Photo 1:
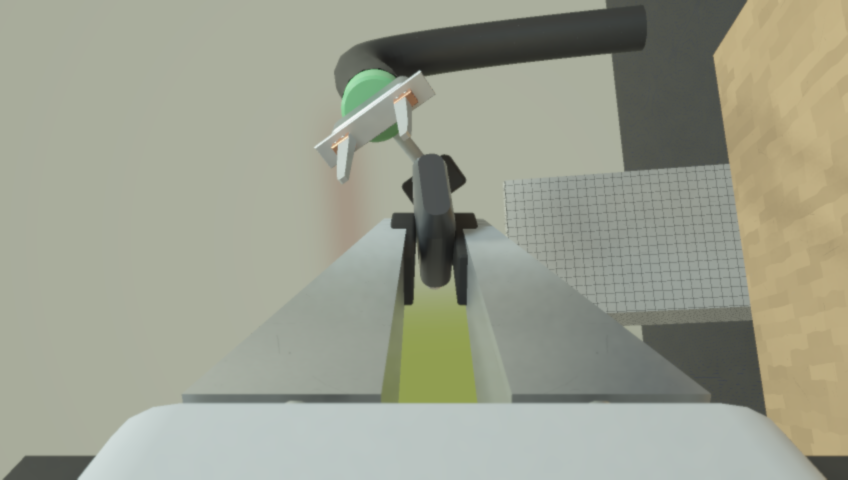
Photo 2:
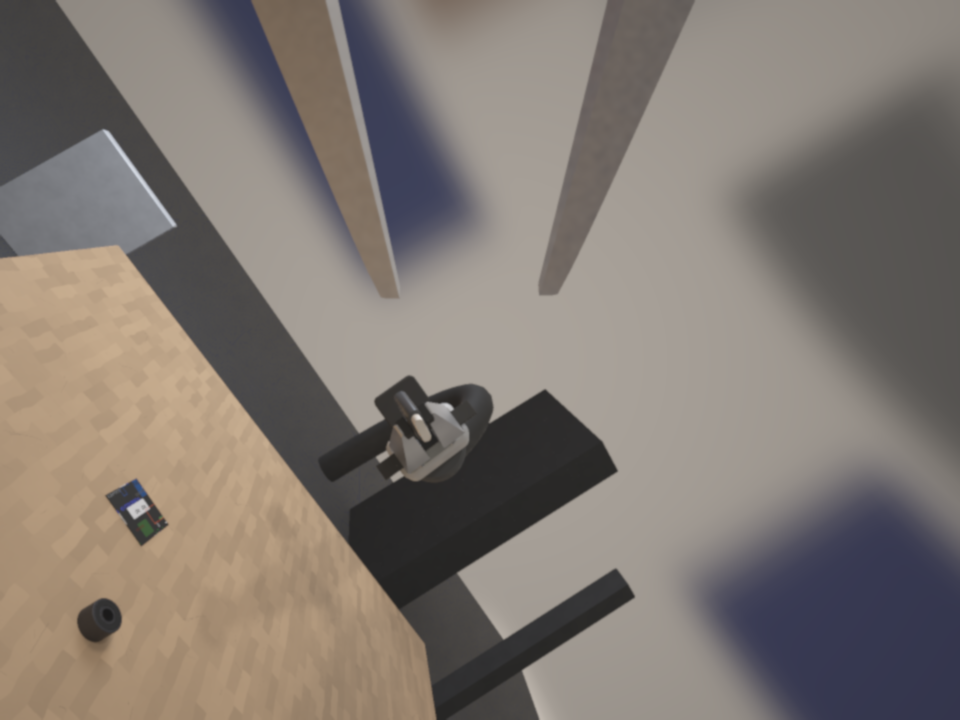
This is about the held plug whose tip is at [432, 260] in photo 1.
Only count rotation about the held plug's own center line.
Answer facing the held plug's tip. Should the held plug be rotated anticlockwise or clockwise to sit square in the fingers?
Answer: anticlockwise

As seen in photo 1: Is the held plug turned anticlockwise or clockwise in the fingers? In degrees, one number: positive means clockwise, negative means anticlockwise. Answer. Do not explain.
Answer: -6

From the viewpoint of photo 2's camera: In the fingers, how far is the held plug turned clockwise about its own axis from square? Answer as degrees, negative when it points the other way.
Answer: 6

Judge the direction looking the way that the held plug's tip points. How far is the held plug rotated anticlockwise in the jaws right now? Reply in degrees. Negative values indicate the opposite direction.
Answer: 6
